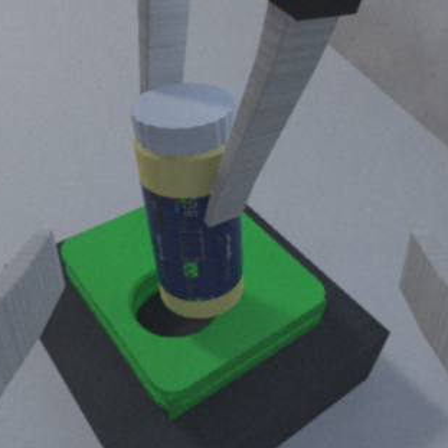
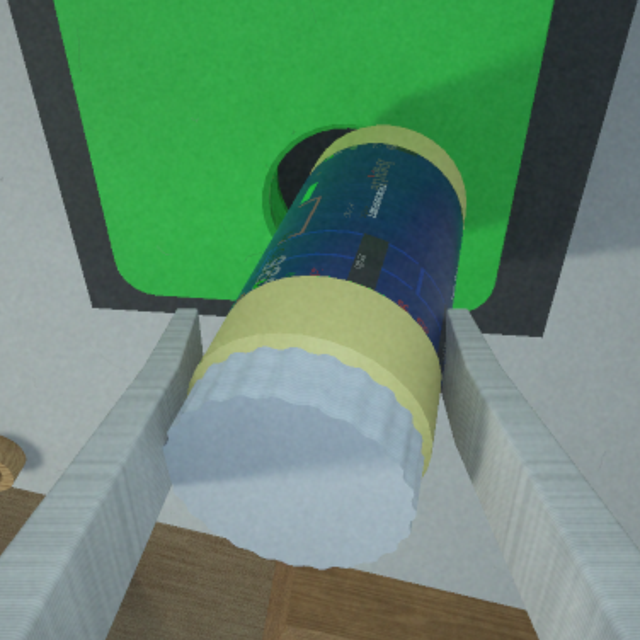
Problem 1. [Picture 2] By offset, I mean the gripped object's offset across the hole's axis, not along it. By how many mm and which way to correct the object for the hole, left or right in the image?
12 mm left
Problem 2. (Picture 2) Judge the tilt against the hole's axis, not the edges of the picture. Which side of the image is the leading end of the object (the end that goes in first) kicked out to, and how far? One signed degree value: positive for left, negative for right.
-7.3°
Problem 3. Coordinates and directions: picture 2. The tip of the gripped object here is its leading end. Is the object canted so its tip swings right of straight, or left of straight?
Right
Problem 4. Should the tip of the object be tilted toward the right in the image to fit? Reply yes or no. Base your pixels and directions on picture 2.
no
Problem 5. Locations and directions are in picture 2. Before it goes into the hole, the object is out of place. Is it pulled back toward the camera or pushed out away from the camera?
Pulled back
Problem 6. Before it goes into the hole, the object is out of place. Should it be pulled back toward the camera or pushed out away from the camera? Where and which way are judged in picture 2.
Pushed out
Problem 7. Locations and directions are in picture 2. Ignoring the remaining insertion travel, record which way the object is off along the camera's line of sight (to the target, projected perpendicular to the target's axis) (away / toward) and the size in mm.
Toward, 11 mm
